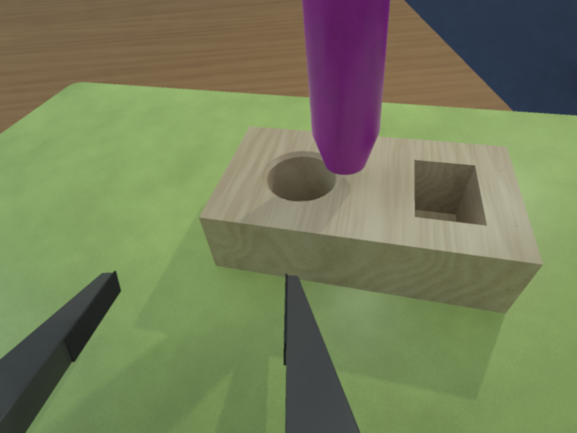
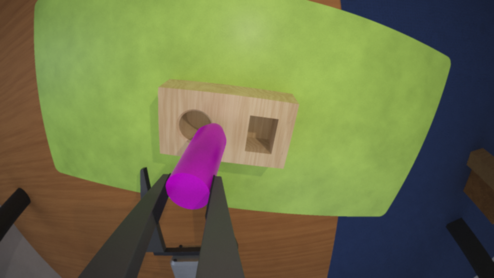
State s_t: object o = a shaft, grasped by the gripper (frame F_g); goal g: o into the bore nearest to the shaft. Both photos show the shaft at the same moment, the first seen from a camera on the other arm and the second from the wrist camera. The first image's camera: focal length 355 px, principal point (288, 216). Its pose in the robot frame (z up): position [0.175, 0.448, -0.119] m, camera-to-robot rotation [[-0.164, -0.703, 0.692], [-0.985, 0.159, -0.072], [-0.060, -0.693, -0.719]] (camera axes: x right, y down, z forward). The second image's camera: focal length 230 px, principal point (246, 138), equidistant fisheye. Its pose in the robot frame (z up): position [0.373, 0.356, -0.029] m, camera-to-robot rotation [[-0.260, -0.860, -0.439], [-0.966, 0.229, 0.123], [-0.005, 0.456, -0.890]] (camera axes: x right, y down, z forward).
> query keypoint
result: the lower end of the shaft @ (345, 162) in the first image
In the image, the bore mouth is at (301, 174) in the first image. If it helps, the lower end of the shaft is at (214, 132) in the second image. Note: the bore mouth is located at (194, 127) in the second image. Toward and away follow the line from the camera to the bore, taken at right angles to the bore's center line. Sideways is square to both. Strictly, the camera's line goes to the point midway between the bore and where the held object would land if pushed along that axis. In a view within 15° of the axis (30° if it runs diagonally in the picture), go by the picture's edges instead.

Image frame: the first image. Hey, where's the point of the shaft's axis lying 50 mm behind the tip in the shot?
(345, 42)
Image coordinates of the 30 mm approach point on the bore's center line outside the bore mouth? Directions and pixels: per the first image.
(298, 116)
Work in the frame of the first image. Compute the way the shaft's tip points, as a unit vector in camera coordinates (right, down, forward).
[0.11, 0.71, 0.69]
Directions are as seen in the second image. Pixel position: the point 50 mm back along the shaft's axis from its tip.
(201, 160)
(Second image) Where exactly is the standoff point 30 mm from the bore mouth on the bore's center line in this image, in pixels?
(187, 142)
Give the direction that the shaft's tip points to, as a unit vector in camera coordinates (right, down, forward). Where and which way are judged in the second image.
[0.06, -0.43, 0.90]
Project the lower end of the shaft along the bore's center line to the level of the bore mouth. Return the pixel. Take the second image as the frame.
(215, 128)
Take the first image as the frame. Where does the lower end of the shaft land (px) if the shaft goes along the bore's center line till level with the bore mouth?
(344, 176)
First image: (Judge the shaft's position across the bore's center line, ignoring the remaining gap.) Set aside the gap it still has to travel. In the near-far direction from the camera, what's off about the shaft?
It's too near the camera.
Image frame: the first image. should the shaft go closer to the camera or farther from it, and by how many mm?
farther from the camera, 1.5 mm
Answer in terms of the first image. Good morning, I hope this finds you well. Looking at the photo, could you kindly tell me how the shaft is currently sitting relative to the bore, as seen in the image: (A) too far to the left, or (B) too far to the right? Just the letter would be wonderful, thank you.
B
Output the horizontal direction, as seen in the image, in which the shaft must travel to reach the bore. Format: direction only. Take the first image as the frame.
left
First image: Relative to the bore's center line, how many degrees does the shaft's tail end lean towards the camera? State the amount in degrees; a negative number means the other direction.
-2
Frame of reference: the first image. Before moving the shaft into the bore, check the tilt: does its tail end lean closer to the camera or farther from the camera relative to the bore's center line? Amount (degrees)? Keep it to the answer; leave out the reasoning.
farther, 2 degrees
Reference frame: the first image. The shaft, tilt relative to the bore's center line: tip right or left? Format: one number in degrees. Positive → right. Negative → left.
+3
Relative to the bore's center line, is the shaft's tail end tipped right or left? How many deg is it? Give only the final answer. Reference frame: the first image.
left, 3 degrees
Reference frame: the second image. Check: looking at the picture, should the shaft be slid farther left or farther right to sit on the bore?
Farther left
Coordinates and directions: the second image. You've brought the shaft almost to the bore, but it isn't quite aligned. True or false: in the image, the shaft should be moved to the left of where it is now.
True
